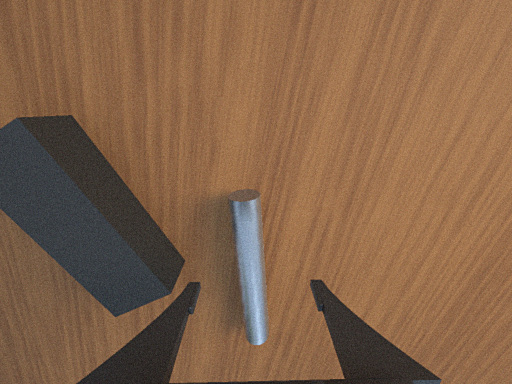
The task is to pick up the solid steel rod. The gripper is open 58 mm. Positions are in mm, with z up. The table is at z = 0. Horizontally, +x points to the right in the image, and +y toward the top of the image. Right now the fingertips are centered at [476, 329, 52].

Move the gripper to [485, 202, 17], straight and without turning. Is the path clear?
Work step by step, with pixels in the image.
Path of the gripper's tip: [255, 283] to [265, 361]
Height above the table: 52 mm to 17 mm
Nothing is in the way.
Answer: Yes.
